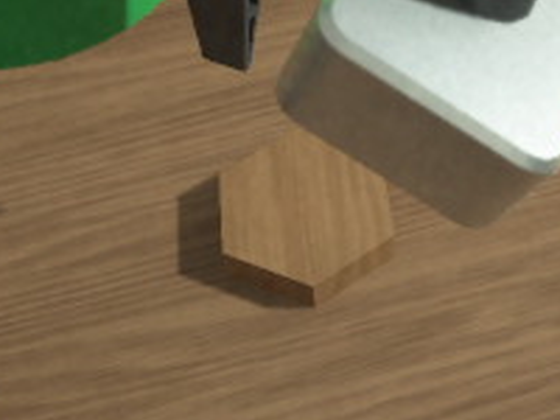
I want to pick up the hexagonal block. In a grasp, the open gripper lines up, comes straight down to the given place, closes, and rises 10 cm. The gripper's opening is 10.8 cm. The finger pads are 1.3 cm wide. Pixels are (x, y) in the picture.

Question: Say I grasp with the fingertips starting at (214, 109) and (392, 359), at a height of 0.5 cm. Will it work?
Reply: Yes.
